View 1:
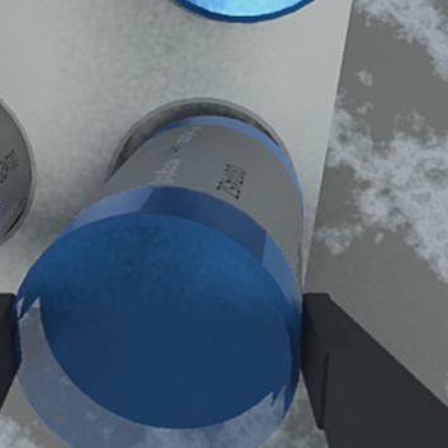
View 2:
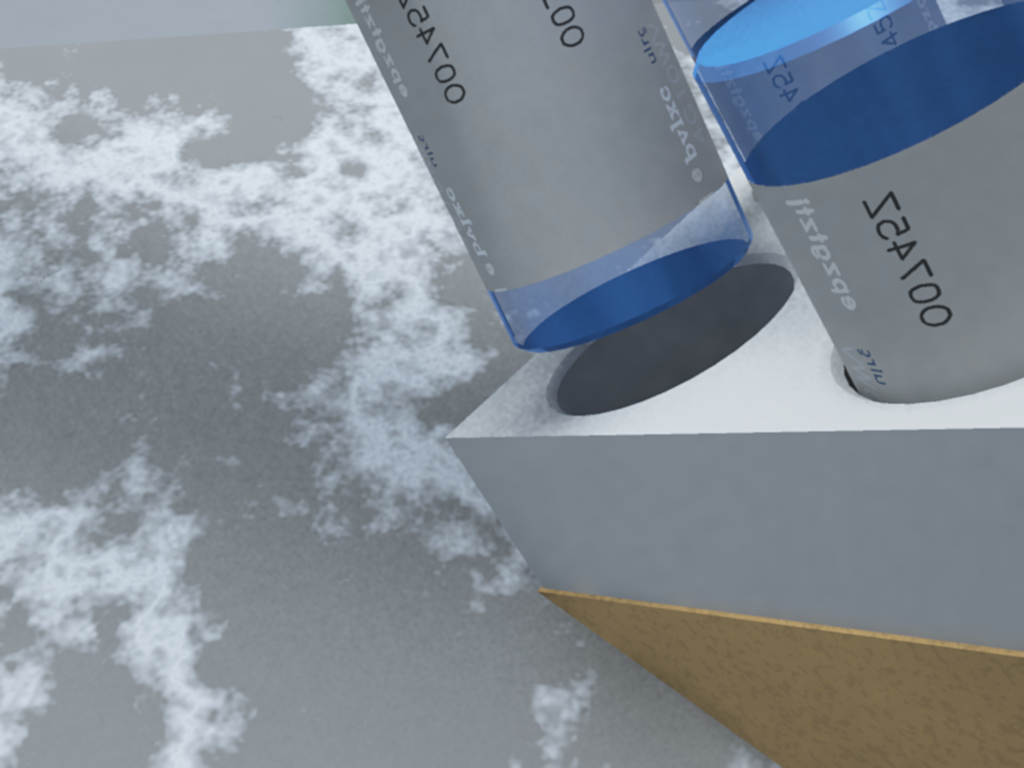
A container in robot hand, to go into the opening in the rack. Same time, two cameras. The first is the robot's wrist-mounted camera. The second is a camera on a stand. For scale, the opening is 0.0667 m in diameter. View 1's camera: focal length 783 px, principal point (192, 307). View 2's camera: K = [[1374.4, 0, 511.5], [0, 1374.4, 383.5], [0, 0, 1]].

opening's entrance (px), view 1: (201, 195)
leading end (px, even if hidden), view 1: (210, 207)
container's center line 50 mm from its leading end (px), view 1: (191, 255)
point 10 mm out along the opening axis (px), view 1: (201, 203)
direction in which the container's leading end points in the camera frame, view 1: [0.13, -0.40, 0.91]
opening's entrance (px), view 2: (668, 331)
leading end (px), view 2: (634, 294)
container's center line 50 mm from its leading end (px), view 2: (548, 107)
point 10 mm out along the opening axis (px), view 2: (649, 298)
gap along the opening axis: 13.5 mm
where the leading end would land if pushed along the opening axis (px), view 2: (659, 338)
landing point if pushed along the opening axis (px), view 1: (209, 197)

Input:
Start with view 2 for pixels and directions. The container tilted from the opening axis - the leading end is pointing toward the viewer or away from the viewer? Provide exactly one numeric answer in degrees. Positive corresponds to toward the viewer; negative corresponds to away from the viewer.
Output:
6

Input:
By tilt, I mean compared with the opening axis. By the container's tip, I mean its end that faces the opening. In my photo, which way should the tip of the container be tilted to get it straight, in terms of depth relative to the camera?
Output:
Away from the camera

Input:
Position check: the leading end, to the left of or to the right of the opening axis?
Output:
left

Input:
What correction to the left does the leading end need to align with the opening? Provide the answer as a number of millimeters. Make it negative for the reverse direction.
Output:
-2.8

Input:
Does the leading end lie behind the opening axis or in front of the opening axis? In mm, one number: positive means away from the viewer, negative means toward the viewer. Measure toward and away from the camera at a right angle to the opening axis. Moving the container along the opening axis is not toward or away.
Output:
-1.7

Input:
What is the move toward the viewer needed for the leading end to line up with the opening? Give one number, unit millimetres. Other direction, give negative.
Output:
-1.7

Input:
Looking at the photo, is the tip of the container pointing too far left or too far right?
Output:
It's pointing too far left.

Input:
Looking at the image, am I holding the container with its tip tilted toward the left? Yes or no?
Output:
Yes
